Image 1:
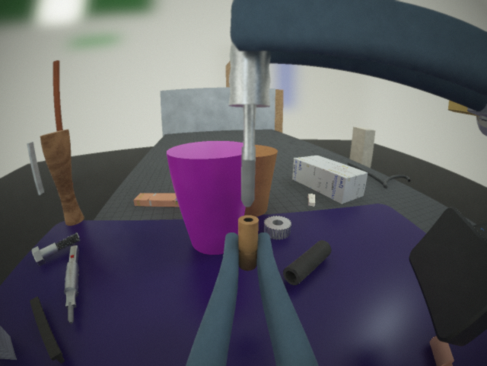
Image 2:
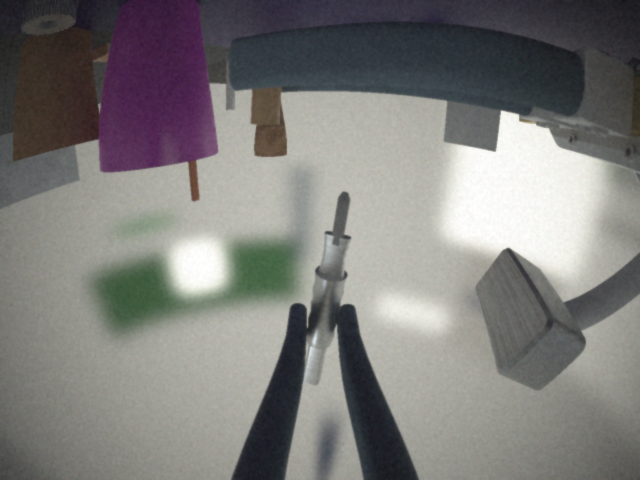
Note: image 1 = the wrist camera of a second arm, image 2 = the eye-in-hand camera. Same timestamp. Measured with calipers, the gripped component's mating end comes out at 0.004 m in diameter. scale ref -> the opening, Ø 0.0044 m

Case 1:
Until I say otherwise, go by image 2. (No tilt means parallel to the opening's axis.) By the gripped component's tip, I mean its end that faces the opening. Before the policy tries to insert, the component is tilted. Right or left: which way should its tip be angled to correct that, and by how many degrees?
Left, 3 degrees
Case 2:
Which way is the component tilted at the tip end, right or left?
Right
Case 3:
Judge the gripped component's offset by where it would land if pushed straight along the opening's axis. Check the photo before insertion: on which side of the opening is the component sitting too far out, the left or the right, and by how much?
The right, 26.9 mm
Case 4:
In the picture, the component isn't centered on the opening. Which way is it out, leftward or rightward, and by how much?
Rightward, 26.9 mm
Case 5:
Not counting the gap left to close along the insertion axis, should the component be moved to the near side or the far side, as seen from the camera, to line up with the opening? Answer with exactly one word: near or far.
far
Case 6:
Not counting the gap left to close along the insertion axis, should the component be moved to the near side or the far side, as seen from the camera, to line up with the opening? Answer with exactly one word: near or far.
far
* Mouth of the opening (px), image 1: (248, 219)
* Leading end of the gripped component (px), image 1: (247, 205)
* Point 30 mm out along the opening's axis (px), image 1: (249, 154)
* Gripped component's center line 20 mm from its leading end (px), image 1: (248, 139)
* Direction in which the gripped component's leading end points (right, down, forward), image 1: [-0.01, 0.96, 0.27]
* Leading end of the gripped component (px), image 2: (345, 192)
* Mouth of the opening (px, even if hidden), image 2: (264, 124)
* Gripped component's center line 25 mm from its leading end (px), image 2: (333, 261)
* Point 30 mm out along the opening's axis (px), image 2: (262, 210)
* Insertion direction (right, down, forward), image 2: [0.08, -0.90, -0.43]
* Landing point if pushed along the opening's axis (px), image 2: (351, 131)
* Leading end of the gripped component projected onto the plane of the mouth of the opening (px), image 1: (246, 256)
